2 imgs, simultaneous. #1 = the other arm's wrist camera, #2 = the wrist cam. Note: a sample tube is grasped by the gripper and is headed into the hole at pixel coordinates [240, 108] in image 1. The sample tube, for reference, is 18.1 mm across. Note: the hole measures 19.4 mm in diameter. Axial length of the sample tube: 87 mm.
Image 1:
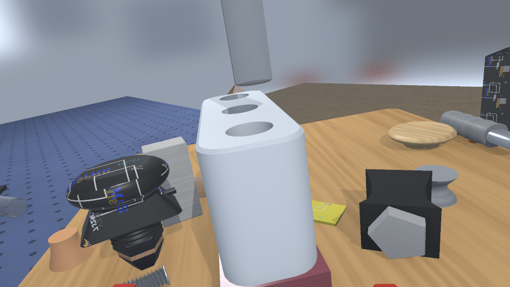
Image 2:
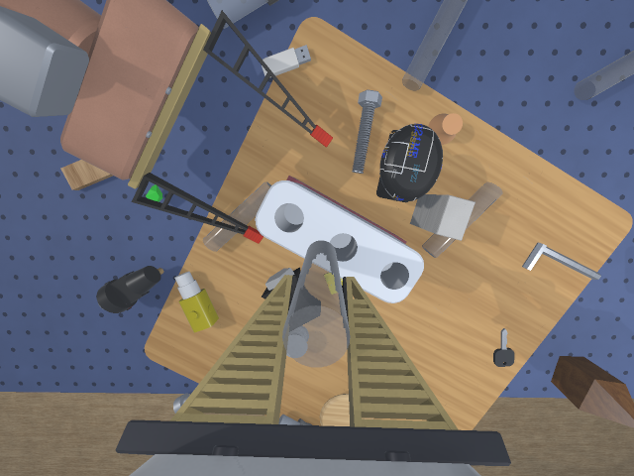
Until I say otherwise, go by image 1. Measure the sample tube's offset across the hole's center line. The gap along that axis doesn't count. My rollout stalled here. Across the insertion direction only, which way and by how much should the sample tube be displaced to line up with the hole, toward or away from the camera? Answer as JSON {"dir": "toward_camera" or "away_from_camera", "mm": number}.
{"dir": "away_from_camera", "mm": 11}
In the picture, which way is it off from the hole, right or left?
right
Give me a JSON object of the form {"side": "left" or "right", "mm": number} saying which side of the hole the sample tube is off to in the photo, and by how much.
{"side": "right", "mm": 9}
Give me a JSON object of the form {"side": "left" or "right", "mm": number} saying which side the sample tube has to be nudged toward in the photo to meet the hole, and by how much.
{"side": "left", "mm": 9}
